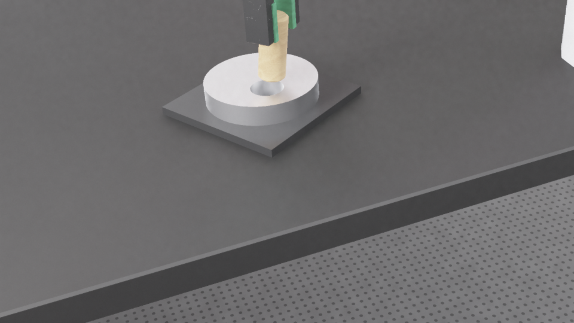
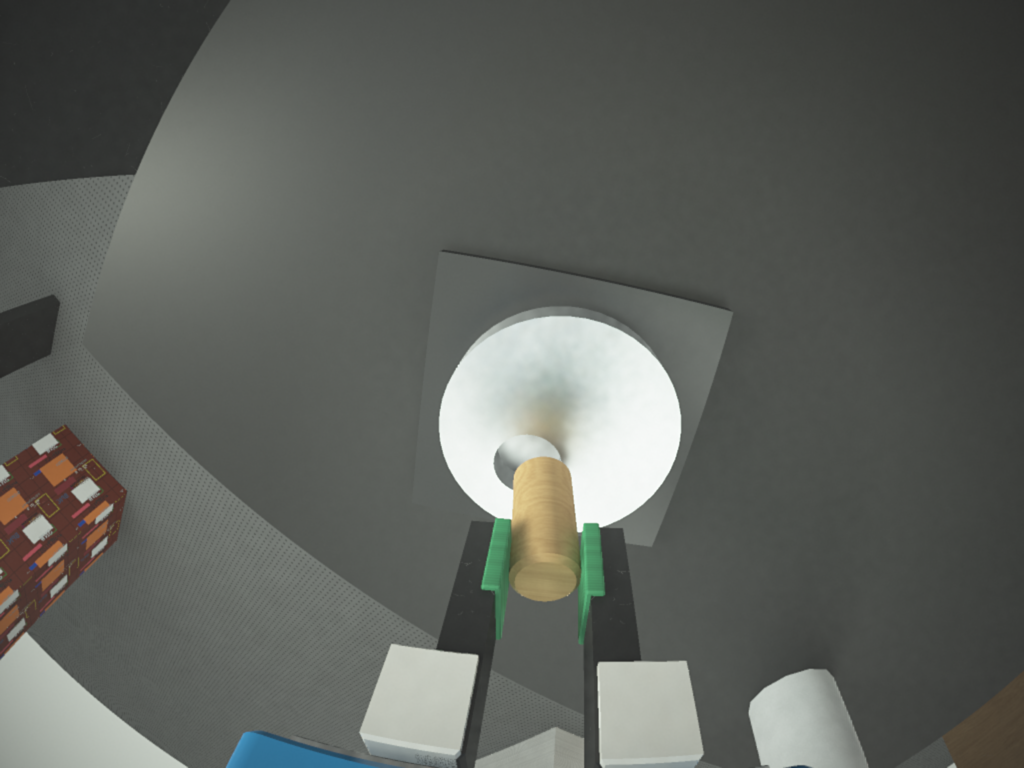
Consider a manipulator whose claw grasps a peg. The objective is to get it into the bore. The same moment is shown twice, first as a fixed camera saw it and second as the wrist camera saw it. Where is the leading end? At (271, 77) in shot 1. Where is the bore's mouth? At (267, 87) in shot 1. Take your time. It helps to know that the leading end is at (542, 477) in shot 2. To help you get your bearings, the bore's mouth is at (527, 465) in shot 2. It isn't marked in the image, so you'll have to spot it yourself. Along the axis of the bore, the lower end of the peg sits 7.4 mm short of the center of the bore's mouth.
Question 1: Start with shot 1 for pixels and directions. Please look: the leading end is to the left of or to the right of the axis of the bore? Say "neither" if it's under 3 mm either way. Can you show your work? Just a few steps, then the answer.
Leading end at (271, 77), bore at (267, 87)
Gap along the axis ≈ 7.4 mm
Pushed straight in, it lands at (272, 84)
Its miss has a component of 5.6 px right
Scale that way ≈ 1.13 px/mm
Offset = 5.6 / 1.13 = 5.0 mm
Answer: Right
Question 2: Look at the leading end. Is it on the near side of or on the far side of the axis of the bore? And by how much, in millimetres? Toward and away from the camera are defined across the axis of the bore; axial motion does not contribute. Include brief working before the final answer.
Shot 1: leading end at (271, 77), bore at (267, 87)
Shot 2: leading end at (542, 477), bore at (527, 465)
Let g be the gap along the axis, d the offset away from shot 1's camera, and s the offset to the right in shot 1
s ≈ 5.0 mm
In shot 1 it looks 9.0 mm out along the axis: 0.88 g + 0.47 d = 9.0
In shot 2 it looks 4.4 mm out along the axis: 0.51 g - 0.53 d + 0.68 s = 4.4
Solving: g = 7.4 mm, d = 5.3 mm
Answer: Far side, 5.3 mm
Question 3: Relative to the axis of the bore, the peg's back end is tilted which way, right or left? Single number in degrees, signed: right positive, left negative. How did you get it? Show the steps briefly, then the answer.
Leading end at (271, 77)
30 mm back along its center line: (273, 45)
If it were straight, that would be at (269, 45)
The difference has a component of 3.7 px right
At about 1.16 px/mm, that's 3.7 / 1.16 = 3.2 mm
Its back end leans asin(3.2 / 30) = 6° that way, so its leading end points left
Answer: +6
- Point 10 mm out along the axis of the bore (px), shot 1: (266, 77)
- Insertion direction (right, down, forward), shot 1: [0.06, 0.83, 0.56]
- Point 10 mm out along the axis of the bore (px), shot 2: (525, 477)
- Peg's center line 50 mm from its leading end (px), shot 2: (545, 563)
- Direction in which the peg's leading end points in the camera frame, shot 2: [0.03, -0.44, 0.90]
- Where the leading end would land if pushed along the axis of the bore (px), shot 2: (543, 468)
